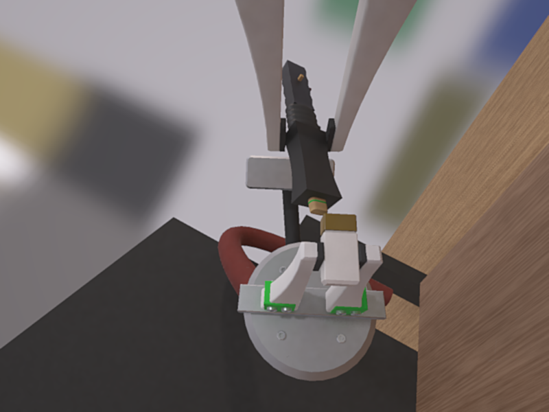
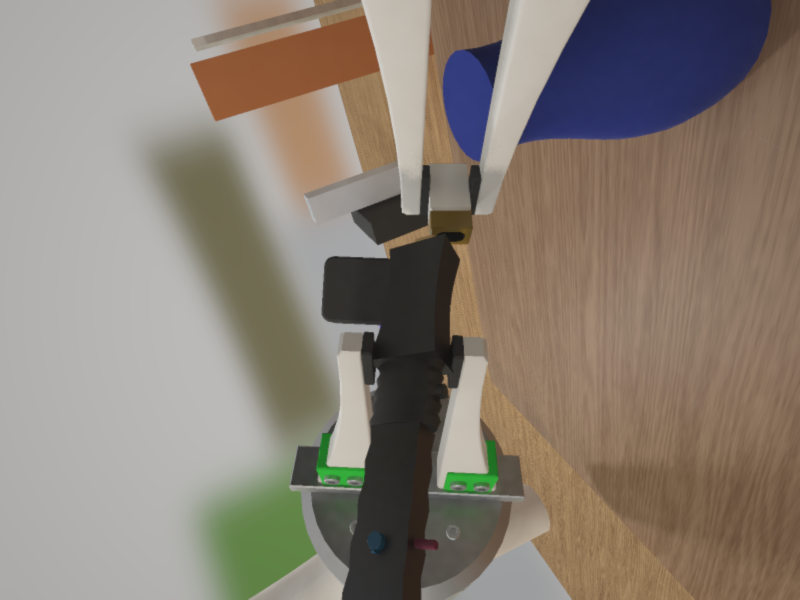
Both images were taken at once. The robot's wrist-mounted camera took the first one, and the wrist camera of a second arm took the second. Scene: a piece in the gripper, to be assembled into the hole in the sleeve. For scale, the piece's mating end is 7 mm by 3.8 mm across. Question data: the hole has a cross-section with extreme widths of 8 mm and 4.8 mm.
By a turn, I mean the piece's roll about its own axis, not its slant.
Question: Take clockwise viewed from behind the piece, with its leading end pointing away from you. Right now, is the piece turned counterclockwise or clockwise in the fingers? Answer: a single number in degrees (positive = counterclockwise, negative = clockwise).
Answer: +28
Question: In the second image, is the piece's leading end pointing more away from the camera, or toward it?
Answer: away
